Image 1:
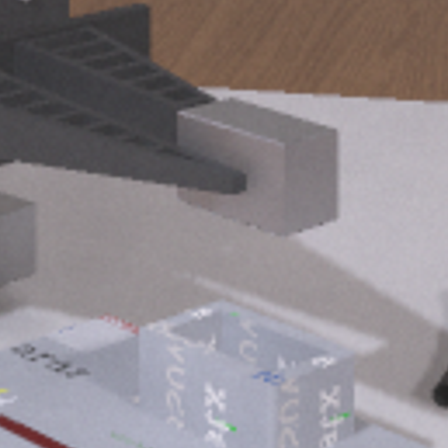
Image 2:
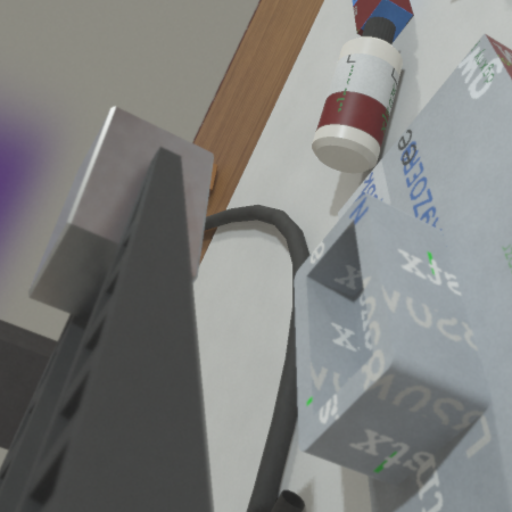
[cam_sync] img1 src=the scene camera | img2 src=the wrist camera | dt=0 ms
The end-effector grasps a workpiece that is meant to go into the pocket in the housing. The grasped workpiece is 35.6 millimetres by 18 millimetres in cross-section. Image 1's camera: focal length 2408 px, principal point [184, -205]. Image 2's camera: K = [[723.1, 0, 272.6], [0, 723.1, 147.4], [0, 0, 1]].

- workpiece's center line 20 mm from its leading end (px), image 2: [84, 197]
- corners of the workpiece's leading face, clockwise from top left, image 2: [213, 157], [197, 277], [152, 340], [176, 215]
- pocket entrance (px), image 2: [335, 310]
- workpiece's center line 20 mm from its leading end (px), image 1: [257, 128]
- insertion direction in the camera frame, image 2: [0.86, 0.43, 0.28]
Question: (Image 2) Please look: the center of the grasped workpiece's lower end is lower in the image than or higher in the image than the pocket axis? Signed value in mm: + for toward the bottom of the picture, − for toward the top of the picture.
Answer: -0.3
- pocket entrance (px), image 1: [246, 340]
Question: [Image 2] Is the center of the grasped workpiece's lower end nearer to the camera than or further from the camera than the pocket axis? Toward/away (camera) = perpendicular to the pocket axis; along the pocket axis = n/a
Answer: further
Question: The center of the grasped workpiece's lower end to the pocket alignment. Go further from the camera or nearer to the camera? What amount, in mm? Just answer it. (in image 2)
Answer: nearer, 2.2 mm
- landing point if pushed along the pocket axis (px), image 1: [255, 341]
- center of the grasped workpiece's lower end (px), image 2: [185, 242]
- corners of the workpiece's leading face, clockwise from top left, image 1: [179, 201], [231, 185], [334, 221], [283, 237]
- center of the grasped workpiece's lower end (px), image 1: [256, 211]
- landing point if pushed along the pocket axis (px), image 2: [331, 306]
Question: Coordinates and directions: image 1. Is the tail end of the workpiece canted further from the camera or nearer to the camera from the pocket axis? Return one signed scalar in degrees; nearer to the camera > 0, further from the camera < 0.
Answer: 0
